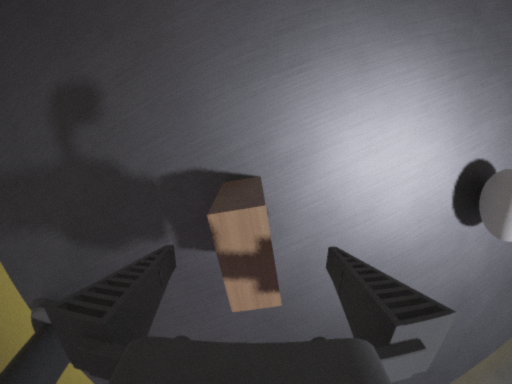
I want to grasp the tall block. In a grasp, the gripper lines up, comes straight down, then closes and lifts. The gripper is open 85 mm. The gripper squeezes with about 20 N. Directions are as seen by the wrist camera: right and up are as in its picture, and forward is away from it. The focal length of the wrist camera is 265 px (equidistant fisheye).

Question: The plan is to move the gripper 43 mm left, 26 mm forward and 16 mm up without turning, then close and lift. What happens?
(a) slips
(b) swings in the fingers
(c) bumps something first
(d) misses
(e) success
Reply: c

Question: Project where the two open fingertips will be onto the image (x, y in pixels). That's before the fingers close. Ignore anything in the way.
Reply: (127, 221) and (251, 224)
